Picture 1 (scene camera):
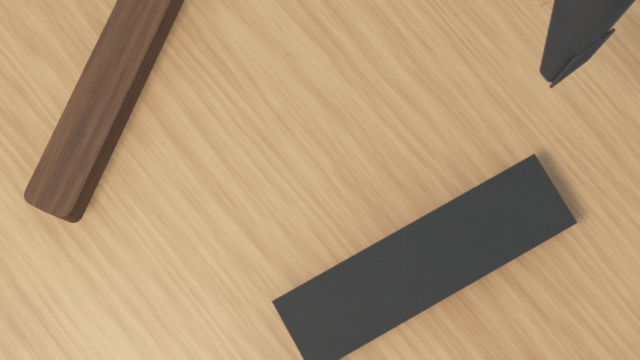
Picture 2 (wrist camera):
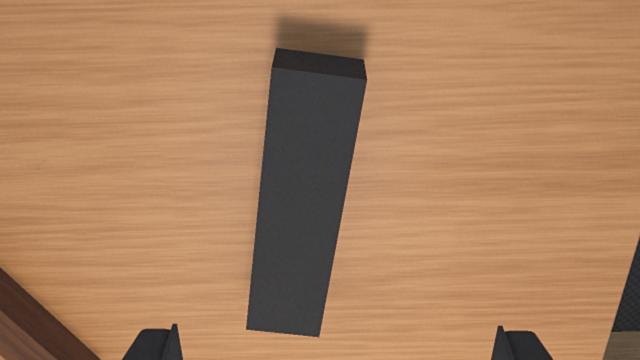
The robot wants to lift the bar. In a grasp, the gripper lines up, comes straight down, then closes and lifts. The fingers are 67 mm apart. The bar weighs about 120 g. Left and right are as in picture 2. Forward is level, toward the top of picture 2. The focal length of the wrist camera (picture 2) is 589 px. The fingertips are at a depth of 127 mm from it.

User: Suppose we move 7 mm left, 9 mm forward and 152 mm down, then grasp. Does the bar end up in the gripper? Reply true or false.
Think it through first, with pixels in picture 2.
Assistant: Open fingertips: (236, 67) and (392, 68)
Their height above the table: 6 mm
Way in: clear.
The fingers overlap it by 19 mm from their tips.
Width at the pads: 39 mm
Once gripped, the pads press on it head-on.
Weight: about 120 g
Center of mass: (299, 206), 69 mm horizontally from the middle of where it's gripped
The pads can hold that.
Answer: true

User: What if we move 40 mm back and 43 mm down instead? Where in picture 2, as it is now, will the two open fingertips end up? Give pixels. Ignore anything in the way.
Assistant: (225, 336) and (439, 338)

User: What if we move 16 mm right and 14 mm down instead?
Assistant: (263, 307) and (547, 309)

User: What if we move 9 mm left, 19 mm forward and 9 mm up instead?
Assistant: (113, 318) and (472, 320)
